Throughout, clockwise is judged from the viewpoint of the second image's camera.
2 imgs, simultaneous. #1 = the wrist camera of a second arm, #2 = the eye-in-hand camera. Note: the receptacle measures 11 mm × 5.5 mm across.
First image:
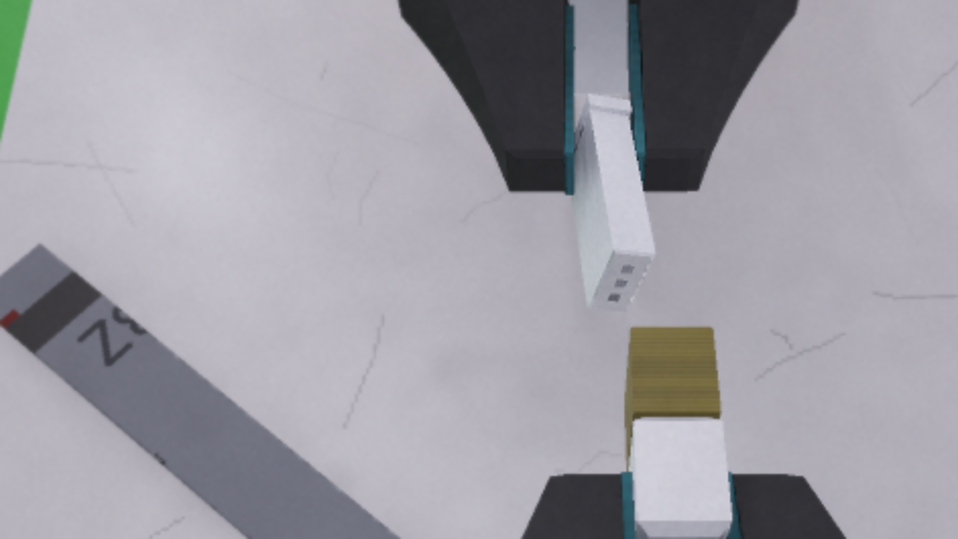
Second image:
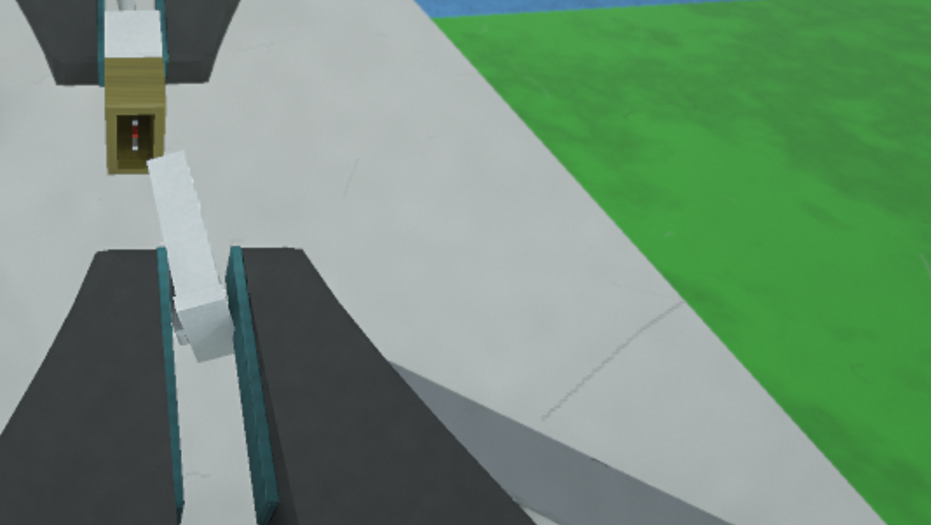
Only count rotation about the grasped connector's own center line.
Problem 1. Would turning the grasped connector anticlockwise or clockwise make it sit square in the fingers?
Clockwise
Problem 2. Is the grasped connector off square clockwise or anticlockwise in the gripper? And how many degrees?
16 degrees anticlockwise
